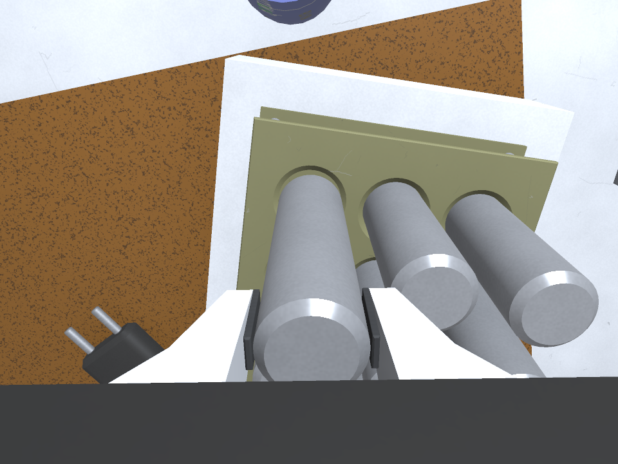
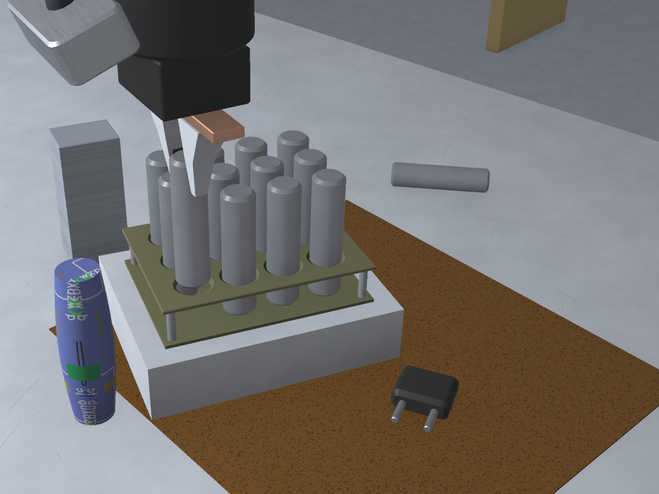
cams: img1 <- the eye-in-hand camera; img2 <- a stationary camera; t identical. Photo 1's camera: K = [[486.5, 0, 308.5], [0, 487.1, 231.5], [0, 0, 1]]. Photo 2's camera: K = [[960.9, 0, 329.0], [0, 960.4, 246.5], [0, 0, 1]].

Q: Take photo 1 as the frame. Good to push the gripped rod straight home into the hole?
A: Yes. It's lined up and straight, so push it straight in.
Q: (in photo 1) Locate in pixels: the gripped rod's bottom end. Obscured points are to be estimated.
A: (310, 203)
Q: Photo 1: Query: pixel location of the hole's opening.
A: (309, 201)
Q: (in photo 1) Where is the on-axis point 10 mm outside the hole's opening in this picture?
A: (309, 211)
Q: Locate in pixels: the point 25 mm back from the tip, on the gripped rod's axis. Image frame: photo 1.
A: (310, 233)
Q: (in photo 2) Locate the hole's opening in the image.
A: (193, 283)
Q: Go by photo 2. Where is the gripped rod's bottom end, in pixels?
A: (193, 280)
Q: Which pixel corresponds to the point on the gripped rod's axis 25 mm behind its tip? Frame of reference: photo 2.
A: (191, 243)
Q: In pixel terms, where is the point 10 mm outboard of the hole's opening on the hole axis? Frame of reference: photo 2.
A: (192, 269)
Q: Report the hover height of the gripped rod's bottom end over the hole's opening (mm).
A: 2.3
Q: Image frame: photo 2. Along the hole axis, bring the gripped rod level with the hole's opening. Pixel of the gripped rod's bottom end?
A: (193, 283)
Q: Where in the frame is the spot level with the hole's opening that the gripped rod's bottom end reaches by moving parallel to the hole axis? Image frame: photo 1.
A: (310, 201)
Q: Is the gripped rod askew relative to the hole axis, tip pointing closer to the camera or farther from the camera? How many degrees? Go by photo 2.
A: 0°
